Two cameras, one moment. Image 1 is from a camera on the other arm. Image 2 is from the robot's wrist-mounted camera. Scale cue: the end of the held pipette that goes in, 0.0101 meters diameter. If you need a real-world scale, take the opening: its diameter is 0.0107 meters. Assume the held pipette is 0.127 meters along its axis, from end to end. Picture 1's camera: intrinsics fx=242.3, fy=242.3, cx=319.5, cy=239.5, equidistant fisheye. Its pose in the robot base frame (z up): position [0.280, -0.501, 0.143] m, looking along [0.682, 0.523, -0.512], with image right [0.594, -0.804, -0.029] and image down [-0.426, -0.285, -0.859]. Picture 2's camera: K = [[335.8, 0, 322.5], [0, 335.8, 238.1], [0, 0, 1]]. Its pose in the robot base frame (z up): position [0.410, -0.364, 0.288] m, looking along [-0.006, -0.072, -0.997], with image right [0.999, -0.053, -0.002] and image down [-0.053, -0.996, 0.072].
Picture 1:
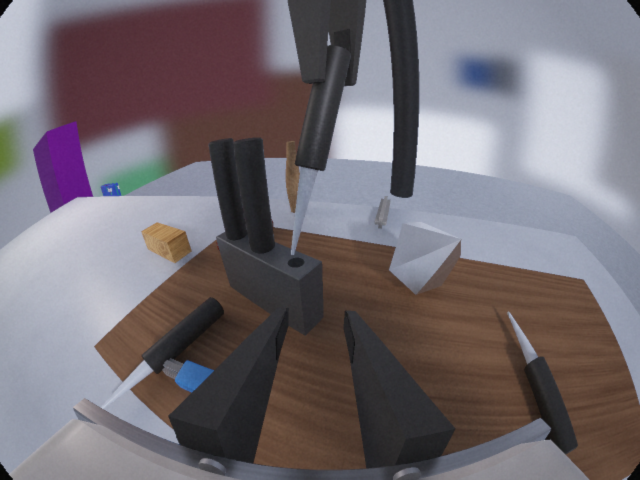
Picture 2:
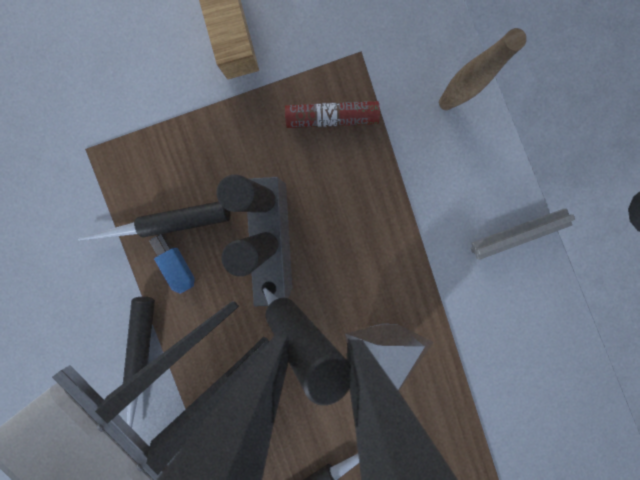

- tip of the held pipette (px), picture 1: [292, 254]
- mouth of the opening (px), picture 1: [296, 262]
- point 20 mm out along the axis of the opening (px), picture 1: [293, 234]
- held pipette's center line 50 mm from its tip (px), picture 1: [308, 172]
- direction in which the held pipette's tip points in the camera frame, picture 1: [-0.21, 0.94, 0.28]
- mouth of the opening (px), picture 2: [268, 288]
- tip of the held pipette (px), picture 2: [264, 289]
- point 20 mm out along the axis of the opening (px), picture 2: [263, 295]
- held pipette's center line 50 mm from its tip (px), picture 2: [280, 311]
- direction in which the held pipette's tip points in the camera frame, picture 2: [-0.33, -0.10, 0.94]
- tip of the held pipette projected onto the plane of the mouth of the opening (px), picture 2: [266, 287]
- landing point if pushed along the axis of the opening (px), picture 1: [293, 263]
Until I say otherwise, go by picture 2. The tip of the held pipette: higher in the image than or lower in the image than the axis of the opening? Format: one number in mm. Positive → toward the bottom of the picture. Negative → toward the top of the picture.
-0.7
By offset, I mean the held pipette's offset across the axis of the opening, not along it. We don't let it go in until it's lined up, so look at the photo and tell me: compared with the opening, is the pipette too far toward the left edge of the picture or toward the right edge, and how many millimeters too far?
Toward the left edge, 1.7 mm
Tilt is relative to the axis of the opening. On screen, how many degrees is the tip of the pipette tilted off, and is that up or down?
2°, up
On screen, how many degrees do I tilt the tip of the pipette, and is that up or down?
2°, down
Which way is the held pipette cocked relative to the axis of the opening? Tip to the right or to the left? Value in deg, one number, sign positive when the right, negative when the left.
-20
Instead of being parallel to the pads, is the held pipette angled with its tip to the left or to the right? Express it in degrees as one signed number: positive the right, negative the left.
-20
